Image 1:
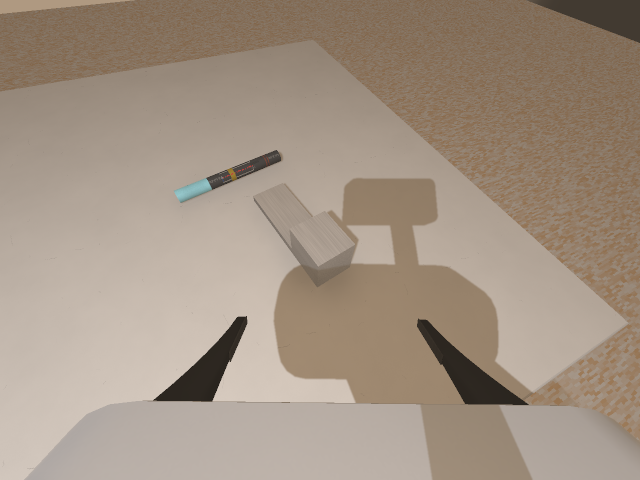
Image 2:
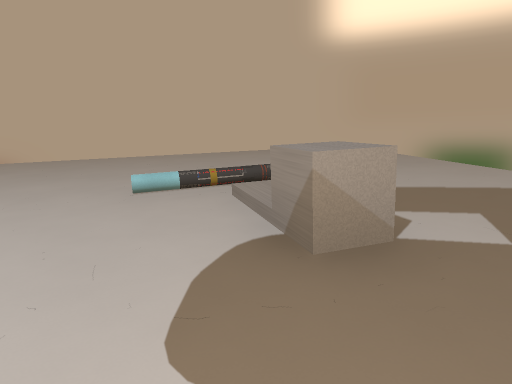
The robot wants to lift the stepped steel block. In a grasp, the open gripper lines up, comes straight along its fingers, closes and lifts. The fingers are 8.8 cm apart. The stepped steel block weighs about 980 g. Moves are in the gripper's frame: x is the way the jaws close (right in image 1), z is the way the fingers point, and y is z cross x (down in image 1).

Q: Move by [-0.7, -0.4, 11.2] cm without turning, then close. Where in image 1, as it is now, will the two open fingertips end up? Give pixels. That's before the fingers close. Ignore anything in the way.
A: [270, 246] and [366, 248]

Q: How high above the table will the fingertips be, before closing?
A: 4.4 cm

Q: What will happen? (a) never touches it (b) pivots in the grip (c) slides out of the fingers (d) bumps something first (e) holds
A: c

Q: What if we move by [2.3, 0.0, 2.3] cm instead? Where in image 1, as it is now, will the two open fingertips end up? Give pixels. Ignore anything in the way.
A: [296, 299] and [442, 301]

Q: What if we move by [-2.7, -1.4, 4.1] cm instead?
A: [220, 263] and [356, 266]
